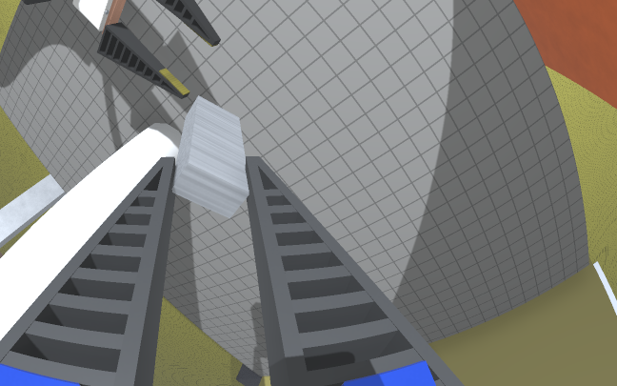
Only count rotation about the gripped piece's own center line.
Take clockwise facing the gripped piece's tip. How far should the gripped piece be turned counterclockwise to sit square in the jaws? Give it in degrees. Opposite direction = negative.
-30.3
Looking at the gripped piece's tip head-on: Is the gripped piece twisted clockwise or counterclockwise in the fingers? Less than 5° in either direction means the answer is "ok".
counterclockwise
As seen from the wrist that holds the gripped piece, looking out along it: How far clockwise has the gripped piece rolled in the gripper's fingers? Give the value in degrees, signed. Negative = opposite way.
30.3
